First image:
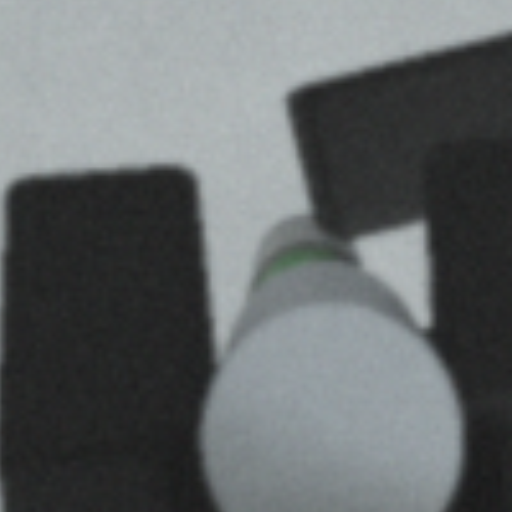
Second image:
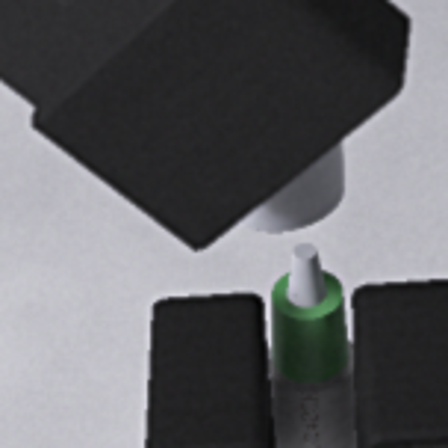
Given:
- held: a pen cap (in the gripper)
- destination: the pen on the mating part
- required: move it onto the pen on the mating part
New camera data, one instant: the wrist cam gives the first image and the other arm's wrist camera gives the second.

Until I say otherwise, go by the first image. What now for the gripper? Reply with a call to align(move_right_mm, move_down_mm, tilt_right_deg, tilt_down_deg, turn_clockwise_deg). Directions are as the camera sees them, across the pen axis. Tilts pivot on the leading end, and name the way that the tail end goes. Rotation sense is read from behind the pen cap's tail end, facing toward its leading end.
align(-0.8, -1.8, 0, 0, 0)

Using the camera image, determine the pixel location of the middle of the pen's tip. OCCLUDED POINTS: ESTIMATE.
(310, 321)

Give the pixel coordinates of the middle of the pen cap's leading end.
(324, 362)

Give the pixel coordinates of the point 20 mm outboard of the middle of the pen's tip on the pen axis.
(312, 348)

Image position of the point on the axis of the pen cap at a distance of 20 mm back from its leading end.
(328, 396)

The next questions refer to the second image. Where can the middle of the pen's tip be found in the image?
(305, 251)

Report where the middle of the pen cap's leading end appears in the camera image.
(279, 190)

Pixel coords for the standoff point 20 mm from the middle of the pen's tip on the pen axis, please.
(294, 66)

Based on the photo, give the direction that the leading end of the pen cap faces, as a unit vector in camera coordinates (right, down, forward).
[0.03, 0.87, 0.49]

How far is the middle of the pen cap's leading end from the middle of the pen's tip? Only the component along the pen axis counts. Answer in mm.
7 mm

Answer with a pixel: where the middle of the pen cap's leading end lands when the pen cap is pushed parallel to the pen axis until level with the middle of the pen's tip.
(283, 255)

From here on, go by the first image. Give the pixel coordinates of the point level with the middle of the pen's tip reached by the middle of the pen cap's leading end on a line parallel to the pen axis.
(323, 352)
